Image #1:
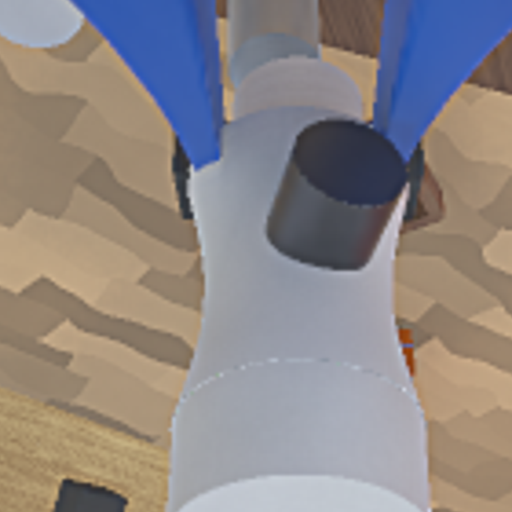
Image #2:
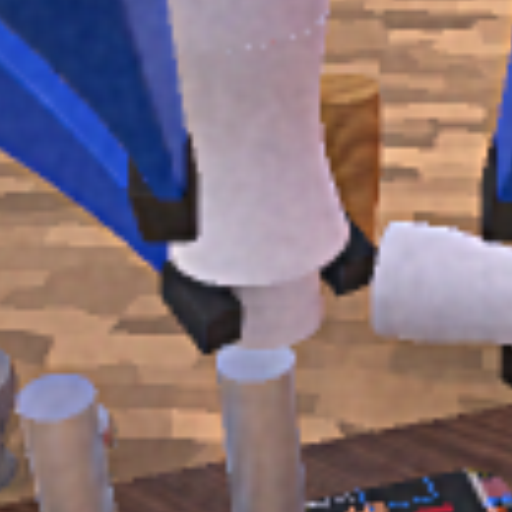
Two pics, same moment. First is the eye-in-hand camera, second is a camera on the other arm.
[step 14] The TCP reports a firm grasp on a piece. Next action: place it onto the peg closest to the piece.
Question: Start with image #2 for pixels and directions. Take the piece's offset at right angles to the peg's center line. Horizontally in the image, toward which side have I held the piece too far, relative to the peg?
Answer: The right.
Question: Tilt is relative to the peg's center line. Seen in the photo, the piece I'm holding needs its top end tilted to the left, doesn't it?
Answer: No
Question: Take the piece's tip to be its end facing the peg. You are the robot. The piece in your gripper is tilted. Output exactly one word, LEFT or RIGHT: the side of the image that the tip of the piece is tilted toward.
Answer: RIGHT
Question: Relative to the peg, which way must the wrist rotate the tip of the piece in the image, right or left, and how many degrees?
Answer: Left, 2.3 degrees
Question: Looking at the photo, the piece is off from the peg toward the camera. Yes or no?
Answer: No
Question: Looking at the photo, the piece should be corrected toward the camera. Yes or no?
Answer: Yes
